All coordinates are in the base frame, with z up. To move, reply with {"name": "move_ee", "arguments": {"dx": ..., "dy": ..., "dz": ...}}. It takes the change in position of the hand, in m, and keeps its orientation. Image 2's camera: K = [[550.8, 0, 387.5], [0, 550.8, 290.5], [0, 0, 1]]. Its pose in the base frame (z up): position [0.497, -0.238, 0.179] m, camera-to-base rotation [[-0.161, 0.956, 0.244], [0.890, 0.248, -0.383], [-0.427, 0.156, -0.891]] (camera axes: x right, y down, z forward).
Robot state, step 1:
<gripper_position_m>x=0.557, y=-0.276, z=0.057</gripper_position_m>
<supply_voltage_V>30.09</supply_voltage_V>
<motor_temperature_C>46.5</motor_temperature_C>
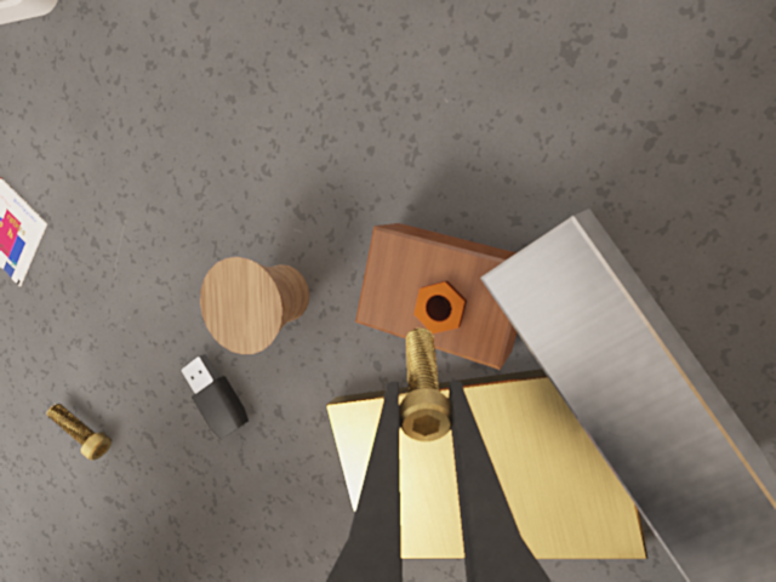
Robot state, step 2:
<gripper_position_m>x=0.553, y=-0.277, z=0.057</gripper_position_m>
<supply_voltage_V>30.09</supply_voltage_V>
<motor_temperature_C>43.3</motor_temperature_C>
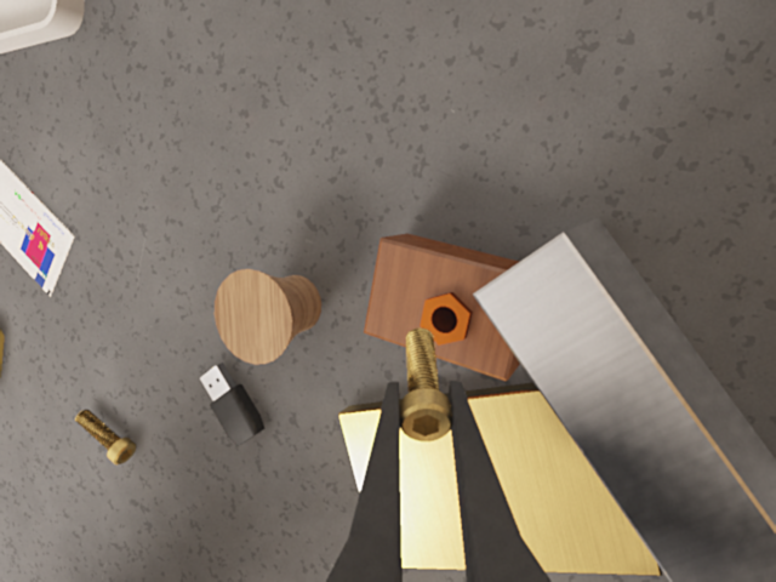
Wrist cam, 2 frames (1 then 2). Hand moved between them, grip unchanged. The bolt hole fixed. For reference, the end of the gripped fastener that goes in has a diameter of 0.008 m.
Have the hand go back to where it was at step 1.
{"name": "move_ee", "arguments": {"dx": 0.004, "dy": 0.001, "dz": 0.000}}
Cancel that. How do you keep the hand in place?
{"name": "move_ee", "arguments": {"dx": 0.000, "dy": 0.000, "dz": 0.000}}
